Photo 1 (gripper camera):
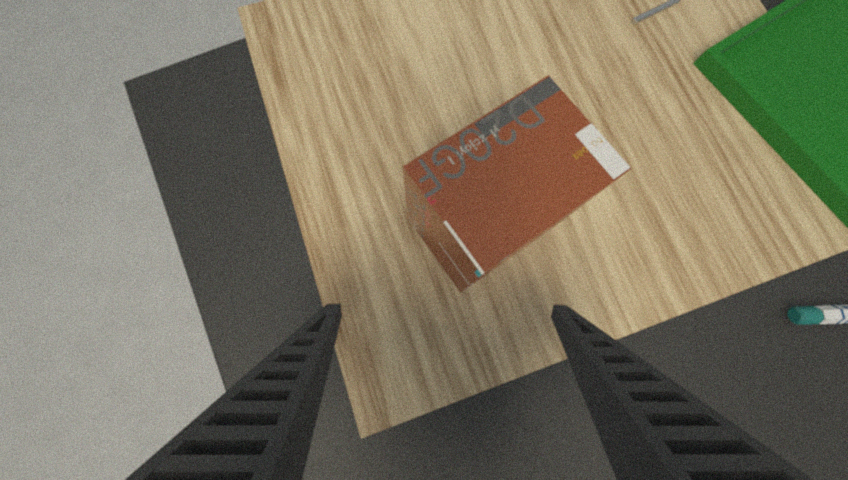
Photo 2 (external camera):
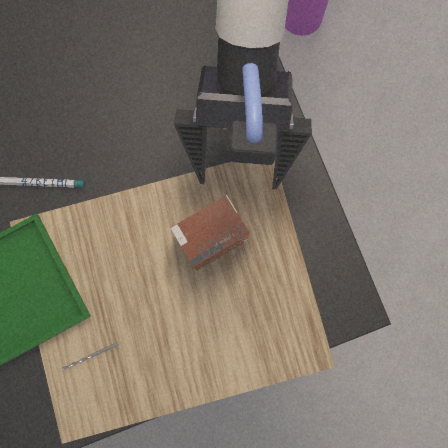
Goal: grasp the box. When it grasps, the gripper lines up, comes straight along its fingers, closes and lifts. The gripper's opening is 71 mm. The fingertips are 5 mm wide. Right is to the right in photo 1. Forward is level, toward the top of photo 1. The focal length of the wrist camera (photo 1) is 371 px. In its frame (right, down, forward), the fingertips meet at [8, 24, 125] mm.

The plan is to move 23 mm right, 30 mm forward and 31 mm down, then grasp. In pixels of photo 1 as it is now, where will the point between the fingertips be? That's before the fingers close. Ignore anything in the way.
[494, 245]

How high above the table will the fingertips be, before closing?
29 mm

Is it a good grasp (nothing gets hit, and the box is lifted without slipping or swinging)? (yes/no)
no
